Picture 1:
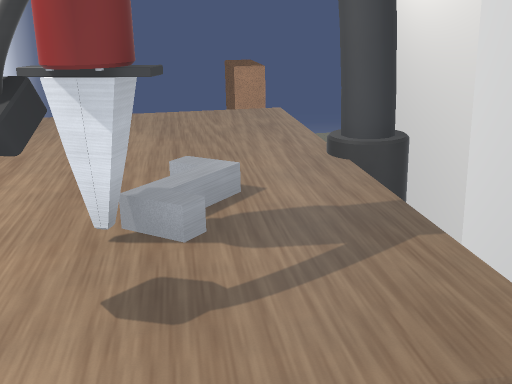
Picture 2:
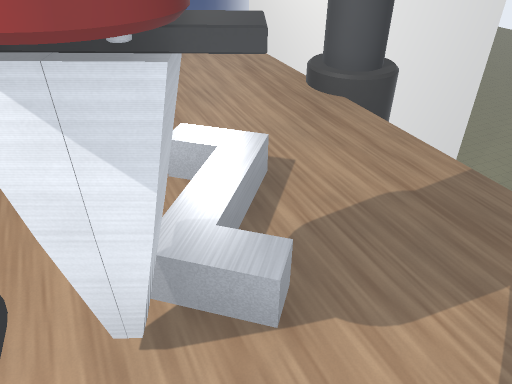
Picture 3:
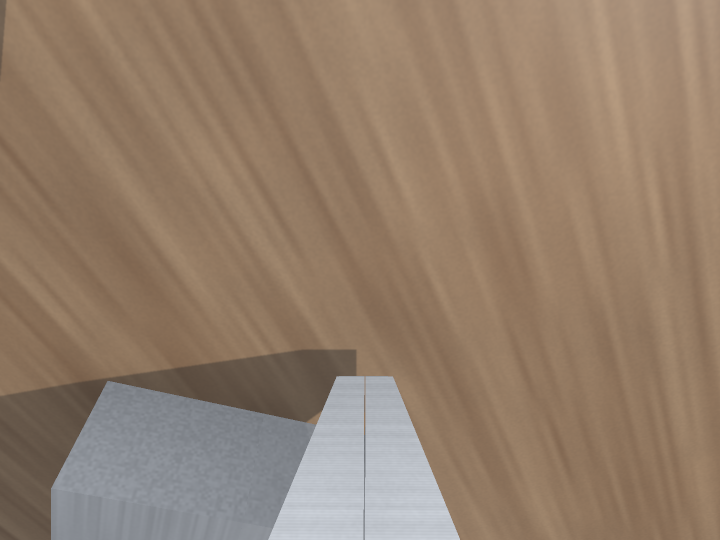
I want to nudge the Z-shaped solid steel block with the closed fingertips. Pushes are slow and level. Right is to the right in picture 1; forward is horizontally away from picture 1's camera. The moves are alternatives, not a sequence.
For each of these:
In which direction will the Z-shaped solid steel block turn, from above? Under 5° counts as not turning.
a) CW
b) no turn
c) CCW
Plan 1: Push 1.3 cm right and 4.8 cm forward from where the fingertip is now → a
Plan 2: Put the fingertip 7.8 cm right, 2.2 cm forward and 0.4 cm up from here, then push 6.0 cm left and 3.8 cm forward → a
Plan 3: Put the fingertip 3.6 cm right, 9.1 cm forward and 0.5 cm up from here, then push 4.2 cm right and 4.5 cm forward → a
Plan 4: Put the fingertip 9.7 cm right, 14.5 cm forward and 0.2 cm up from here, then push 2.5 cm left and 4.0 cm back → b
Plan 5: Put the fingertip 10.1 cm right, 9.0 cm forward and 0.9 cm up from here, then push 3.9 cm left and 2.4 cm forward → c
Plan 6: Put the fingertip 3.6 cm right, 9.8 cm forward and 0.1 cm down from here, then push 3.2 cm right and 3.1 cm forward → a
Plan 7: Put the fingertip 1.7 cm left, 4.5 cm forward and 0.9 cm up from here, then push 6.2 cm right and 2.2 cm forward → c
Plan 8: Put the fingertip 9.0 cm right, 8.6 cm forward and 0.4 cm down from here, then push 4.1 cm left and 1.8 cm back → c
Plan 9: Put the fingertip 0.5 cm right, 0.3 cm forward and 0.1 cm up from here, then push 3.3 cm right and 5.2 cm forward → b
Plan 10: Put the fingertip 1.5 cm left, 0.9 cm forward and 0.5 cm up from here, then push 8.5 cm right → c
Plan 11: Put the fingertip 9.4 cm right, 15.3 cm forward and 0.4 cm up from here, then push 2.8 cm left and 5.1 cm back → b
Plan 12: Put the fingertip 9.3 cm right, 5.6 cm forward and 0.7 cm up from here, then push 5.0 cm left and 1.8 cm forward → c
